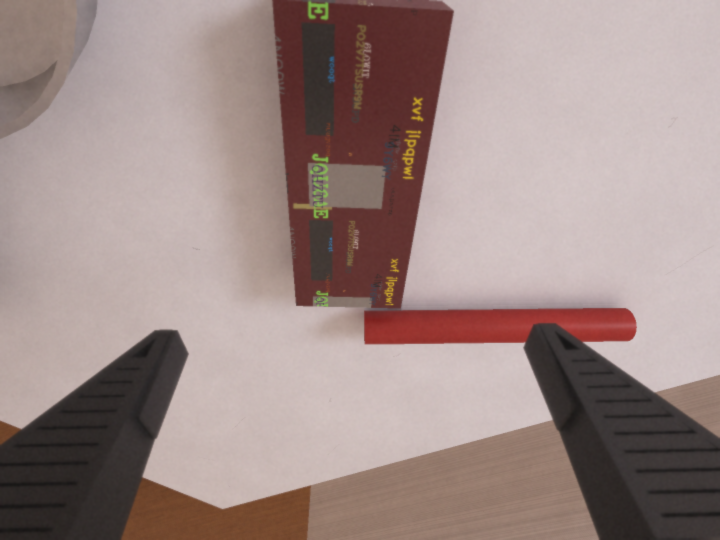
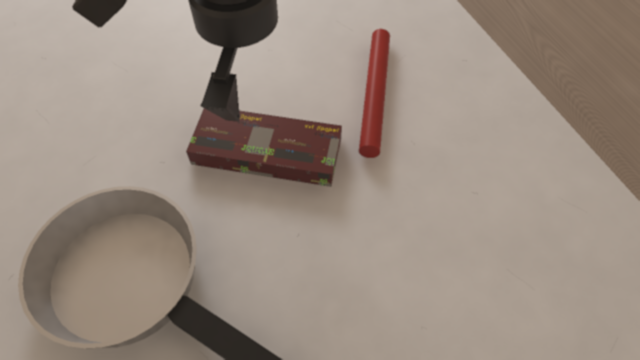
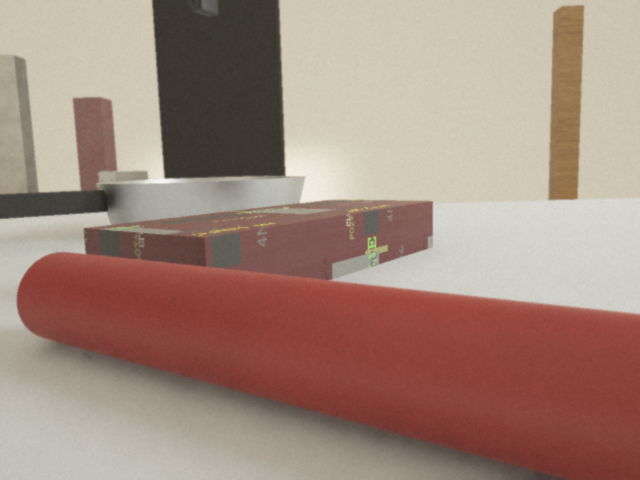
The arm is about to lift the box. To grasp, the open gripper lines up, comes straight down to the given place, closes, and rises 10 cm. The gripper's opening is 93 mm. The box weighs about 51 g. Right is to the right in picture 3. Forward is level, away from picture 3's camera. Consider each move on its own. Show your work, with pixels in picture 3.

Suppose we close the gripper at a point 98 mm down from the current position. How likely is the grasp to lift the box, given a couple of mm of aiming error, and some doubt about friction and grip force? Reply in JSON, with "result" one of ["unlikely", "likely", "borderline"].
Open fingertips: (222, 227) and (401, 236)
Their height above the table: 14 mm
Way in: clear.
The fingers overlap it by 9 mm from their tips.
Width at the pads: 61 mm
Once gripped, the pads press on it head-on.
Weight: about 51 g
Center of mass: (290, 239), 9 mm horizontally from the middle of where it's gripped
The pads can hold that.
Answer: {"result": "likely"}

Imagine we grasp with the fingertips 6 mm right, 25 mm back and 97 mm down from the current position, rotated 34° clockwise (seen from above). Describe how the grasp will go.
Open fingertips: (277, 225) and (374, 252)
Their height above the table: 15 mm
Way in: a finger hits the box at (286, 207).
Answer: A finger hits the box on the way in.

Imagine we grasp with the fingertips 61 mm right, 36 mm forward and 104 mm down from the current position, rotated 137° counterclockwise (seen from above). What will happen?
Open fingertips: (392, 222) and (476, 243)
Their height above the table: 8 mm
Way in: clear.
The fingers overlap it by 15 mm from their tips.
They meet a corner or a slope.
That's too steep for friction to hold.
Answer: It slips out as the fingers close.

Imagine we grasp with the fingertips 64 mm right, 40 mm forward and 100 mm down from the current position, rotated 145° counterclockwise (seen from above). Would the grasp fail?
Open fingertips: (388, 215) and (494, 231)
Their height above the table: 12 mm
Way in: clear.
The fingers overlap it by 11 mm from their tips.
They meet a corner or a slope.
That's too steep for friction to hold.
Answer: Yes.
